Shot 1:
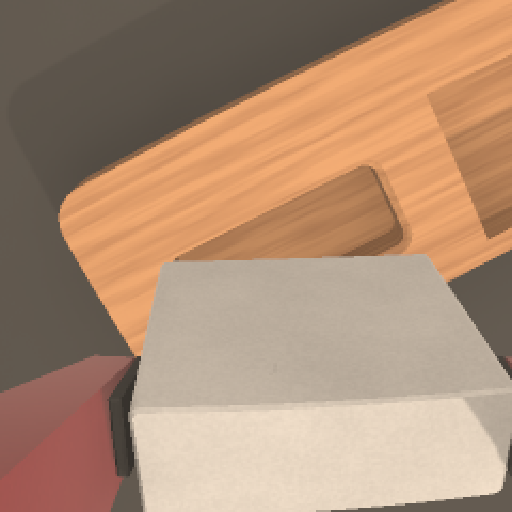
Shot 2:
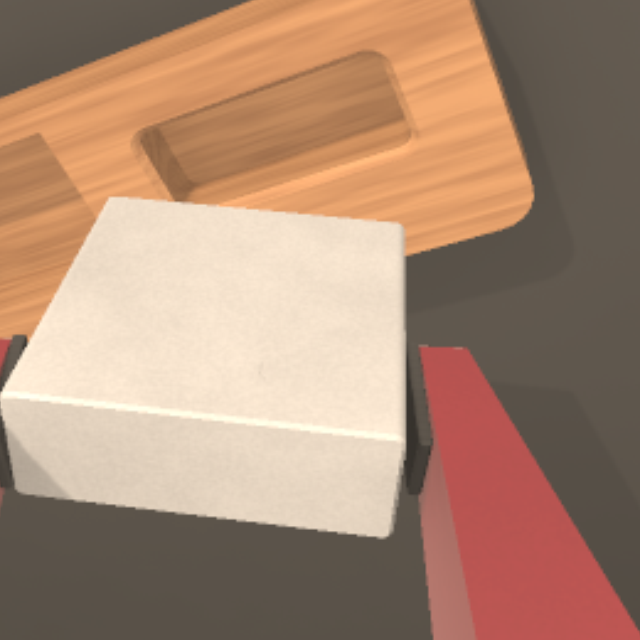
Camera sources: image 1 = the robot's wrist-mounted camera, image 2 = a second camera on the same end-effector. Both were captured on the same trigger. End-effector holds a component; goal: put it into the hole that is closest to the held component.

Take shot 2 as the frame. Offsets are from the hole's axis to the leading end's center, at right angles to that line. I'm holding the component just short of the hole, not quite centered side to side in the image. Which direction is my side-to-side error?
Rightward.

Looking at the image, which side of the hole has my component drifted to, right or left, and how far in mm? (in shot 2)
Right, 1 mm

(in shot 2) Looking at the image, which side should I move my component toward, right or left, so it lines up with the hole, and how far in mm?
Left, 1 mm

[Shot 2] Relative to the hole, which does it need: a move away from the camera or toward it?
toward

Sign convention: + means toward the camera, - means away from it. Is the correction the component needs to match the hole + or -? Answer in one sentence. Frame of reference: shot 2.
The correction is +.

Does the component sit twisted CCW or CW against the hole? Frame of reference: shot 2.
It sits twisted 26° CW.

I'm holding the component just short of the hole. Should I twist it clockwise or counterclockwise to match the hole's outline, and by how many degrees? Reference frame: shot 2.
Counterclockwise, 26 degrees.

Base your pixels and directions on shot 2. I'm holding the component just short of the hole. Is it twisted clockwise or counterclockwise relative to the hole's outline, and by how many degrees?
Clockwise, 26 degrees.

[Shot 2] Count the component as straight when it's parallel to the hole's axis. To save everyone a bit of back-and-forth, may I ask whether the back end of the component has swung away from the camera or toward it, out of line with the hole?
Toward

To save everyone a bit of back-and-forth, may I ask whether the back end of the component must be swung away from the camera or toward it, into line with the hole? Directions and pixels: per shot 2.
Away

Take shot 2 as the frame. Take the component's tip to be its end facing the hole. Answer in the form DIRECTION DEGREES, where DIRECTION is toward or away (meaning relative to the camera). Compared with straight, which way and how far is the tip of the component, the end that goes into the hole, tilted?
away 4
